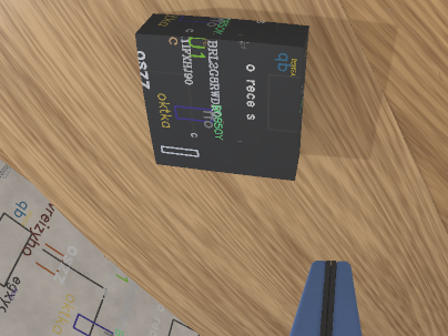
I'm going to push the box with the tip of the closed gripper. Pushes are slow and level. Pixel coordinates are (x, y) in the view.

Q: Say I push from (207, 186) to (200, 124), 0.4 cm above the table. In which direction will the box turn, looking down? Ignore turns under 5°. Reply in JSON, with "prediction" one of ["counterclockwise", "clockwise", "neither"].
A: {"prediction": "clockwise"}
